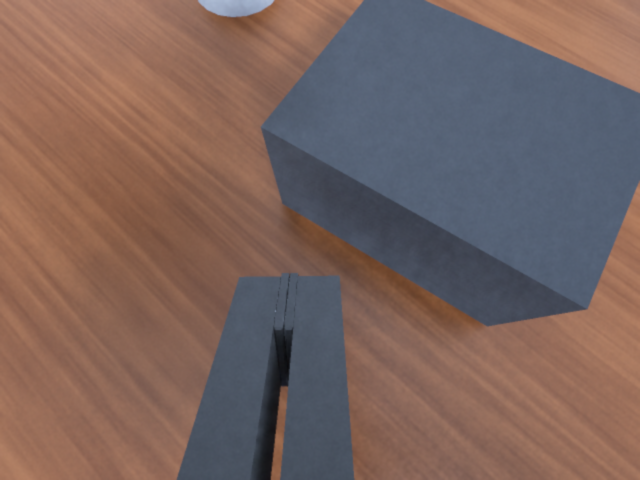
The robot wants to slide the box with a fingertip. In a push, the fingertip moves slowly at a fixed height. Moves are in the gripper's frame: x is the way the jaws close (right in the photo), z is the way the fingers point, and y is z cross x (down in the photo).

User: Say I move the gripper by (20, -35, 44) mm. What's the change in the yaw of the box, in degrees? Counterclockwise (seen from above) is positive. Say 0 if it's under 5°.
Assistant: -20

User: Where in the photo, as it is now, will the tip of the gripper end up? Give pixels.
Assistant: (349, 144)

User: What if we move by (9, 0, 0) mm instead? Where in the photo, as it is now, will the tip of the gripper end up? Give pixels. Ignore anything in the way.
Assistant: (322, 301)

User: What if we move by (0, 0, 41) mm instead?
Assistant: (299, 232)

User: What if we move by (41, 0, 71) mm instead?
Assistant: (387, 198)

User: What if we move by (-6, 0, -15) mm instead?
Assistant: (265, 341)

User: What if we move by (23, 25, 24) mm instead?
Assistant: (356, 305)

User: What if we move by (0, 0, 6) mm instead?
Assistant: (293, 288)

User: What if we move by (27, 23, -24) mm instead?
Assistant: (384, 420)

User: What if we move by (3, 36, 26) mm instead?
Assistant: (308, 322)
